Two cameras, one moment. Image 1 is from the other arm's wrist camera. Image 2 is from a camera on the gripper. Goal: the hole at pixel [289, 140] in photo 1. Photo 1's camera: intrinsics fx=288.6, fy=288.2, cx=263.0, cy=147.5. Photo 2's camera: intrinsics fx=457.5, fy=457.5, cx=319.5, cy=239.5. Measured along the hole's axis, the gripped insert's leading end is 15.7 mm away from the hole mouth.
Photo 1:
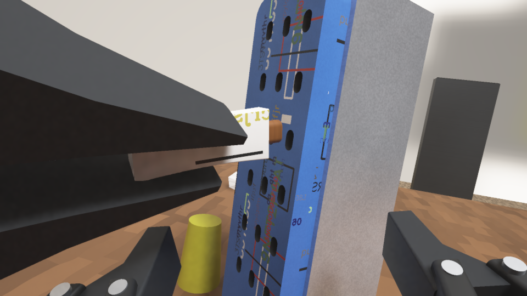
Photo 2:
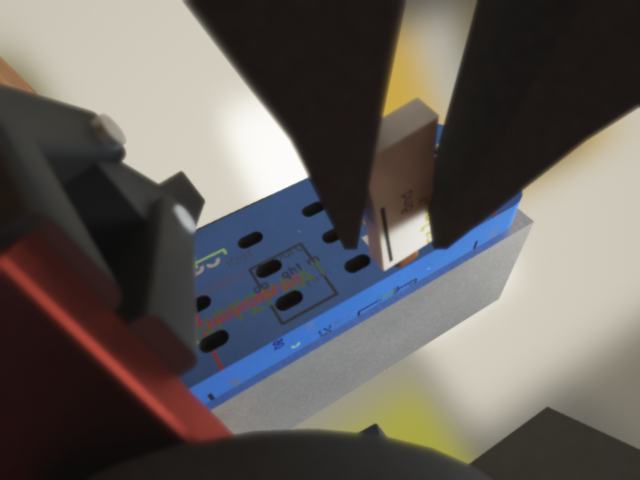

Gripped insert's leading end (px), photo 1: (278, 131)
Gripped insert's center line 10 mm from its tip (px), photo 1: (251, 134)
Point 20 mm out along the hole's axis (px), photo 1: (244, 137)
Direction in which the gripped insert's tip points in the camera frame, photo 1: [0.83, -0.13, 0.53]
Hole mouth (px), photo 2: (357, 263)
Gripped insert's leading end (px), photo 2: (404, 257)
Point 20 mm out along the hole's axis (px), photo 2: (356, 217)
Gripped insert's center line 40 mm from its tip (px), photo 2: (392, 144)
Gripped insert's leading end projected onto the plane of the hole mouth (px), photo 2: (400, 291)
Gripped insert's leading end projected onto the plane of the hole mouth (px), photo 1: (315, 134)
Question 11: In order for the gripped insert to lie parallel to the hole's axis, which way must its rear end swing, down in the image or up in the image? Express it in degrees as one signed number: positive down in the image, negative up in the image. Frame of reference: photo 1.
-10
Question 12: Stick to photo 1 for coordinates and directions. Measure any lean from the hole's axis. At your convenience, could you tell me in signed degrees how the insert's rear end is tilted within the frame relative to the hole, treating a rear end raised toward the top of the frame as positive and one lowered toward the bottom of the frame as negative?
-10°
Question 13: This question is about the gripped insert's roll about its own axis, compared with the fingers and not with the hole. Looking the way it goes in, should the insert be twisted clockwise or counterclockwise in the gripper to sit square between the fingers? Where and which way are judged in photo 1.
It should be twisted clockwise in the gripper.
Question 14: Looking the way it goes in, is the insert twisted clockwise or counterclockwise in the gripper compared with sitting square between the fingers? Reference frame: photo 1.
It's twisted counterclockwise in the gripper.
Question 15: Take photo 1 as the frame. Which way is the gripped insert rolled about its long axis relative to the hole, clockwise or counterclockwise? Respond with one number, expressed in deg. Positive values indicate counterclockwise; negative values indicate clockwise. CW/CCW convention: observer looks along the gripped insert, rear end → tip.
-1
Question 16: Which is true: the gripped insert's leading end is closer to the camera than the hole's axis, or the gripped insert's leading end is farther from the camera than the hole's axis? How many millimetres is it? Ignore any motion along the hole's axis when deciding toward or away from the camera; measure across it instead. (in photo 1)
Closer, 14 mm
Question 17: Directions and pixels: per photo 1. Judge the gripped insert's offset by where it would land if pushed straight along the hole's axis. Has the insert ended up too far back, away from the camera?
No
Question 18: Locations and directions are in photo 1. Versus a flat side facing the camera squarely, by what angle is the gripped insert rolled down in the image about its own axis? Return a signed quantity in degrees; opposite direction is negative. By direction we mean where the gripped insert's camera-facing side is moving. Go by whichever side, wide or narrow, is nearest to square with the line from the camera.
+14
